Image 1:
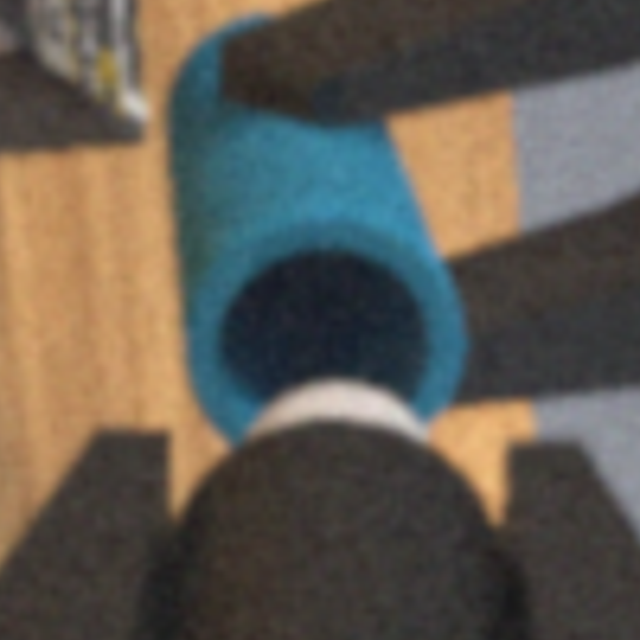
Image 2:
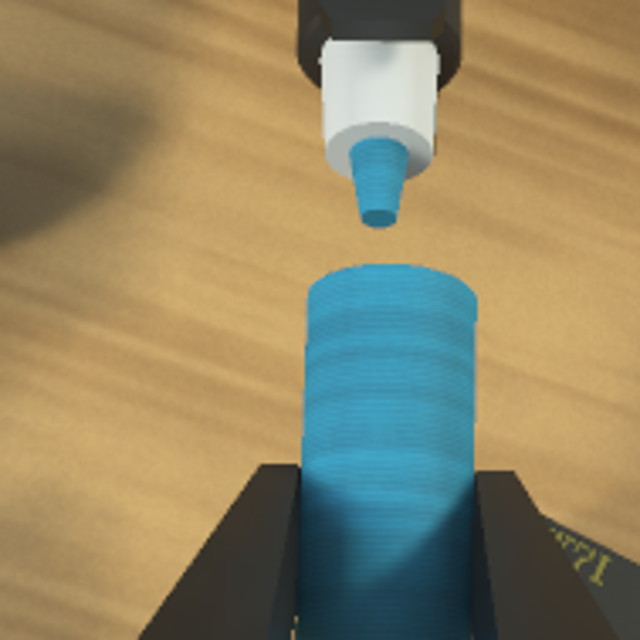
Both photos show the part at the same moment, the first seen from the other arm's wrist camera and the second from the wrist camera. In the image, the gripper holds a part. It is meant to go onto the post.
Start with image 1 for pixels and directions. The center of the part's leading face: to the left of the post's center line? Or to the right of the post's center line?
Left
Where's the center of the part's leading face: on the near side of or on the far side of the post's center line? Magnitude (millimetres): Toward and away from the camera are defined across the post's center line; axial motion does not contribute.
Near side, 1.4 mm
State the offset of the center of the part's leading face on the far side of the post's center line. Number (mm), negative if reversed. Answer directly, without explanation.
-1.4
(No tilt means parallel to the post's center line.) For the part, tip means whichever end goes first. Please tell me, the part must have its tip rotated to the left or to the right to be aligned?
To the left.
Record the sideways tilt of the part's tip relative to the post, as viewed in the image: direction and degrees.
Right, 5°
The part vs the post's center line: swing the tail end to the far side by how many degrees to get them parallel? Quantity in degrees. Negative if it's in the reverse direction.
-1
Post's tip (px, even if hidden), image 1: (338, 425)
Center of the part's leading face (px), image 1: (323, 350)
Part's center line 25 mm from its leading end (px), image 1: (294, 221)
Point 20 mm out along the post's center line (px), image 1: (342, 301)
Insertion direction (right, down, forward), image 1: [-0.01, 0.47, -0.88]
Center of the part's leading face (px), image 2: (392, 297)
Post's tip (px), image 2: (378, 218)
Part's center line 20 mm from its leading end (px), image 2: (387, 495)
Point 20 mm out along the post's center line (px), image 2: (377, 407)
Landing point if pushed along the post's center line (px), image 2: (392, 224)
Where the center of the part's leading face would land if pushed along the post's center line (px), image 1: (321, 402)
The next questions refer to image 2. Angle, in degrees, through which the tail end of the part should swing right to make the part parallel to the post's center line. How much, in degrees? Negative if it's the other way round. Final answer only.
1
